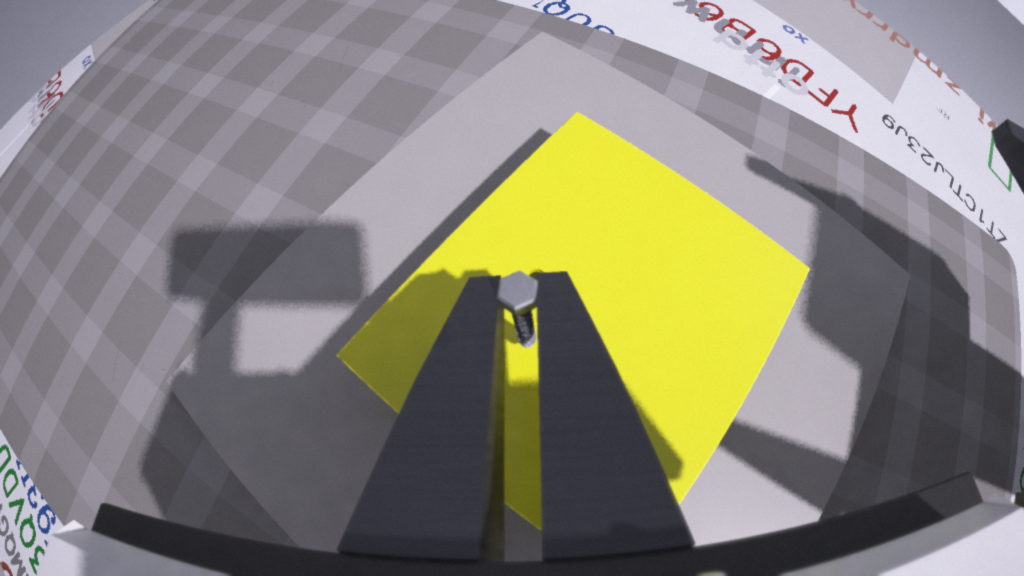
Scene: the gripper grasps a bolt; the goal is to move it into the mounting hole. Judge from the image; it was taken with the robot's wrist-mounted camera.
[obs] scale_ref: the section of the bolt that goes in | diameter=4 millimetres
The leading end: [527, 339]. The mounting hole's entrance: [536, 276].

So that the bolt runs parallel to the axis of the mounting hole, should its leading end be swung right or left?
Left
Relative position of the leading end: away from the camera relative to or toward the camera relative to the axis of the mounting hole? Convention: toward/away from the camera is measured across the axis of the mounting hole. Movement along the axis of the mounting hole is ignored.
Toward
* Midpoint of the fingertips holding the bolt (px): [519, 284]
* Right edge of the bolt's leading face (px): [536, 340]
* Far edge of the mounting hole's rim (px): [537, 268]
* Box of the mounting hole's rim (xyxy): [527, 268, 546, 285]
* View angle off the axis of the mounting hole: 25 degrees
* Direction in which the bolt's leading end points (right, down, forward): [0.08, 0.41, 0.91]
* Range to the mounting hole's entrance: 11.6 cm
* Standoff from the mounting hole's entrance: 4 mm
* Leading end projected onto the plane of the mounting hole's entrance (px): [526, 345]
